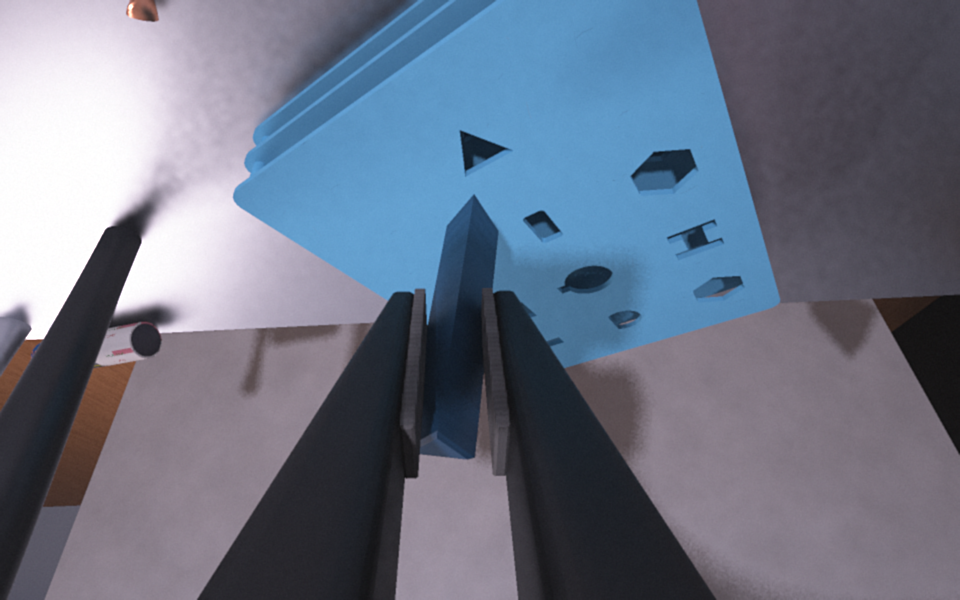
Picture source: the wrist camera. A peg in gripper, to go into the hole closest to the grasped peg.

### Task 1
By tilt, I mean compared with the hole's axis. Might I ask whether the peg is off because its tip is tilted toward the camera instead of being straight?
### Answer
No

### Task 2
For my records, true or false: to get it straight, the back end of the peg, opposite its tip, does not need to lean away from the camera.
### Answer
False

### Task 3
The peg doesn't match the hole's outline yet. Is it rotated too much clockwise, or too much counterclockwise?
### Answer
It's rotated too much clockwise.

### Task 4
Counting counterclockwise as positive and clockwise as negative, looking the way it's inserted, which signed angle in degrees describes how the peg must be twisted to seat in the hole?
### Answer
36°

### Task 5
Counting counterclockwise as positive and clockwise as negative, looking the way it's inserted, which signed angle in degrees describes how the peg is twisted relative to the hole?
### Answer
-36°

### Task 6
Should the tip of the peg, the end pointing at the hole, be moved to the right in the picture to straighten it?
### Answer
No

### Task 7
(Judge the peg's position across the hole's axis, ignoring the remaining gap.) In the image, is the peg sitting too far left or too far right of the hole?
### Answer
Left
